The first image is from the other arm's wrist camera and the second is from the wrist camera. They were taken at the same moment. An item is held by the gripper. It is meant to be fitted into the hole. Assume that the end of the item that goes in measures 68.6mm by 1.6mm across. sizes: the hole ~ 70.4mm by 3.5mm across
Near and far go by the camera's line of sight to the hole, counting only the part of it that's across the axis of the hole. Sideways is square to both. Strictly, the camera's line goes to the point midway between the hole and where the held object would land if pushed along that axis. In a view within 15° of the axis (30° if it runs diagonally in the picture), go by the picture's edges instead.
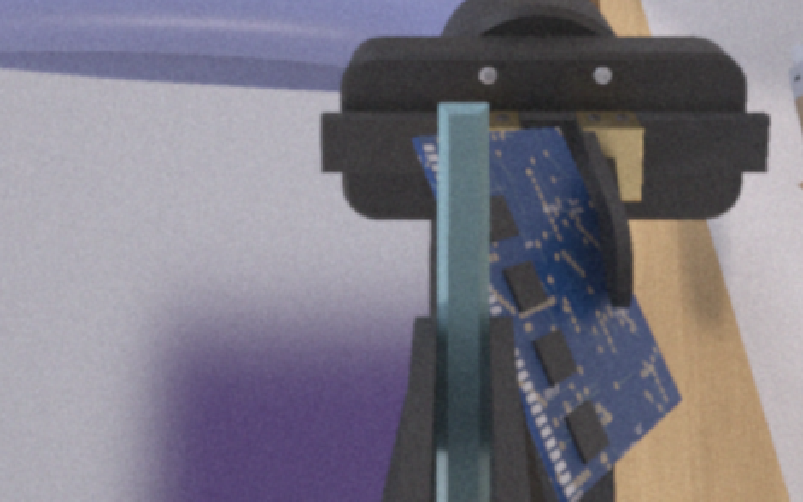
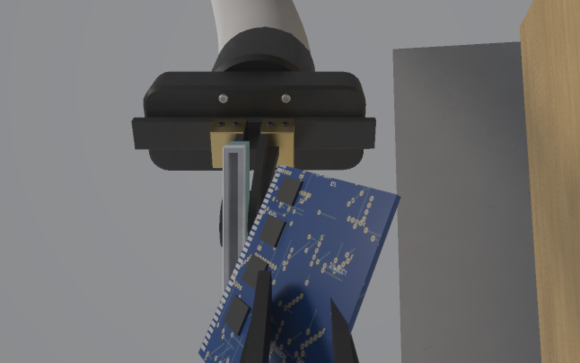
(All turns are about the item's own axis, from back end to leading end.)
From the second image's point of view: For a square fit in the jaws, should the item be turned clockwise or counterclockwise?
counterclockwise
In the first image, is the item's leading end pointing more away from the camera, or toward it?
toward
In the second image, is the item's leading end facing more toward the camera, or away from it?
away
